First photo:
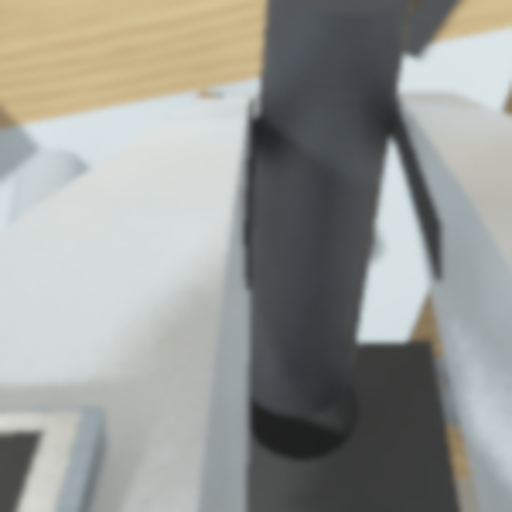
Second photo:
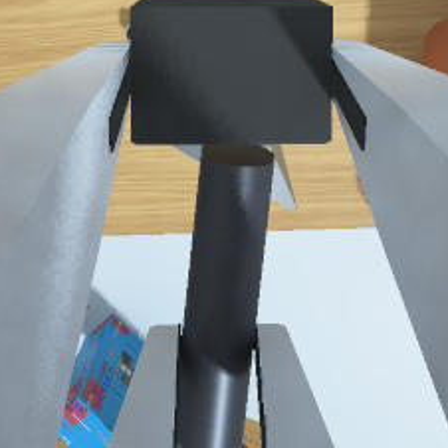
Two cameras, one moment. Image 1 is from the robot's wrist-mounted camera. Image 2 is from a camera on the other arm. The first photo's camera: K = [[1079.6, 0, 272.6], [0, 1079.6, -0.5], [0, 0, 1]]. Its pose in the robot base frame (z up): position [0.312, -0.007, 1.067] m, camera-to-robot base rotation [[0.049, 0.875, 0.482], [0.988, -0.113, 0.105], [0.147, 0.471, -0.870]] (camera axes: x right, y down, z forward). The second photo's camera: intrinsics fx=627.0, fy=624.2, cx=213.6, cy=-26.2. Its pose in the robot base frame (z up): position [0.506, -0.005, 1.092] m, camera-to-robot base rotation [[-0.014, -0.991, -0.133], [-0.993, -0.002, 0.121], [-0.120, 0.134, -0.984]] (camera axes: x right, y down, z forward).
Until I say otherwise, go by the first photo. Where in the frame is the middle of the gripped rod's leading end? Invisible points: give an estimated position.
[294, 366]
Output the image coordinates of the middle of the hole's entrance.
[301, 408]
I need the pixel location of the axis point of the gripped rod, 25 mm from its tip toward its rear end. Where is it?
[308, 250]
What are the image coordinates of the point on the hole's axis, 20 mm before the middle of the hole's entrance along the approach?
[298, 324]
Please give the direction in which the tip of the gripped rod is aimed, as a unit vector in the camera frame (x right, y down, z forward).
[-0.07, 0.84, 0.53]
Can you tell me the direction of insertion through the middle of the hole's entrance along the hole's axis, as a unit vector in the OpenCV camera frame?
[0.04, 0.83, 0.56]
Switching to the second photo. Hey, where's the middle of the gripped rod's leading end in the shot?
[238, 152]
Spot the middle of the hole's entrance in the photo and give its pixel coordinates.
[234, 121]
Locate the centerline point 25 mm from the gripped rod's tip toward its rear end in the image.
[227, 251]
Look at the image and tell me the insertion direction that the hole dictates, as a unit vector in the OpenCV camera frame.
[0.00, -1.00, -0.04]
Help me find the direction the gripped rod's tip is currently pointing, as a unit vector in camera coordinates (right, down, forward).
[0.10, -0.99, -0.07]
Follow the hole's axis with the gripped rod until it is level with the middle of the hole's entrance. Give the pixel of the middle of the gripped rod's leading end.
[238, 119]
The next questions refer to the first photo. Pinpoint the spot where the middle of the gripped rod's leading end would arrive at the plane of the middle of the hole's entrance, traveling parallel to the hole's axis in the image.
[296, 399]
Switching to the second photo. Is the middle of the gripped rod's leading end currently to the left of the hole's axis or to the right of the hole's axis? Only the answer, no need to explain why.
right
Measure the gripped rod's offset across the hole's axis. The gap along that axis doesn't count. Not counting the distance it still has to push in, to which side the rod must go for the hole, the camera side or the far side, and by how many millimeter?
To the camera side, 1.7 mm.
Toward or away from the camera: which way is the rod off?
Away from the camera
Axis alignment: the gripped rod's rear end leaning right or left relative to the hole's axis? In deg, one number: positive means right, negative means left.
-6
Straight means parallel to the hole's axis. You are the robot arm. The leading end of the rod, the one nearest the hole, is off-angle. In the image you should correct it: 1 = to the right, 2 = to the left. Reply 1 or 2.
2
